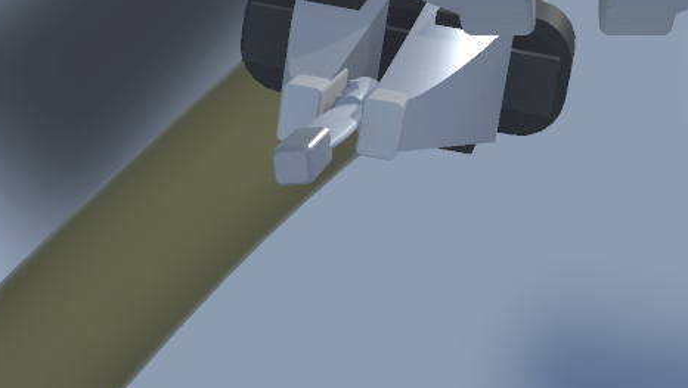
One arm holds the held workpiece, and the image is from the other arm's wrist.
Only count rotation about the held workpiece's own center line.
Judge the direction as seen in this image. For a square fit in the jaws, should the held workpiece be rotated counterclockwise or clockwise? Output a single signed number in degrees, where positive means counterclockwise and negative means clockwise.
-14
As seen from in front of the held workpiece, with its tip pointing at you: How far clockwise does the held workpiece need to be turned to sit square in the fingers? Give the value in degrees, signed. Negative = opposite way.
14
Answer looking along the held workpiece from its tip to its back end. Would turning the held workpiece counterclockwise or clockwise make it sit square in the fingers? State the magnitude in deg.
14 degrees clockwise
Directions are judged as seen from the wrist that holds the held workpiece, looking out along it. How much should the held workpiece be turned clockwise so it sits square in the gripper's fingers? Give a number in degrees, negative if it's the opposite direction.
-14
